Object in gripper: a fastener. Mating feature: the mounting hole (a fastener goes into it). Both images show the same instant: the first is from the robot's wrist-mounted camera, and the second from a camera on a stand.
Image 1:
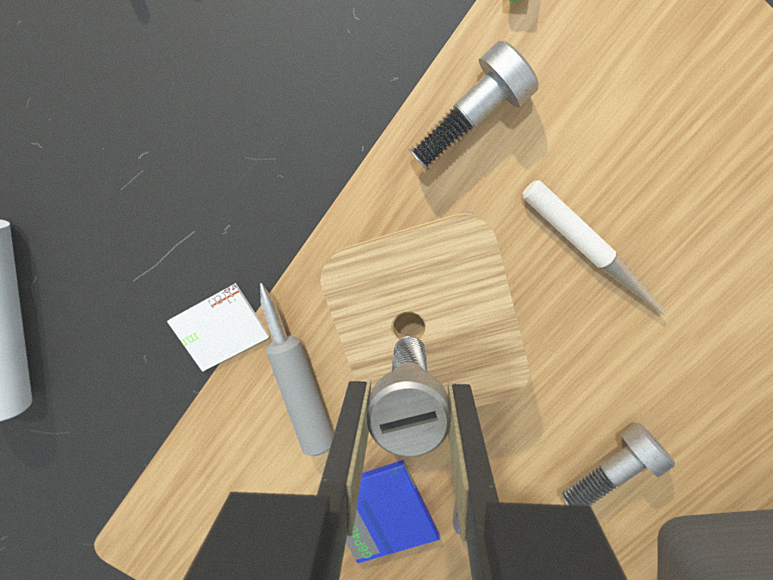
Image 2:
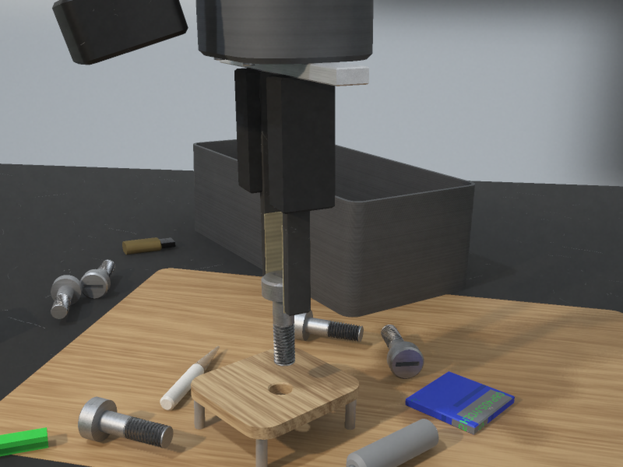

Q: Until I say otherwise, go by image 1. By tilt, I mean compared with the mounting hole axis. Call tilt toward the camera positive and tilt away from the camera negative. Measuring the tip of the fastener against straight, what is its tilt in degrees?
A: -2°
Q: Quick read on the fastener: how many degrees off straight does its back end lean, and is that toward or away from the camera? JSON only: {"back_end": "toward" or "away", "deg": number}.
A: {"back_end": "toward", "deg": 2}
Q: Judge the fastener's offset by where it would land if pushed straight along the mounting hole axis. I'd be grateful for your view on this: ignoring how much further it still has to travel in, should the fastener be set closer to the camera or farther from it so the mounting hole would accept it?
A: closer
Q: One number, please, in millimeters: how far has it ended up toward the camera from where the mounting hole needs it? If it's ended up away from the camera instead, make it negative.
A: -2.0 mm
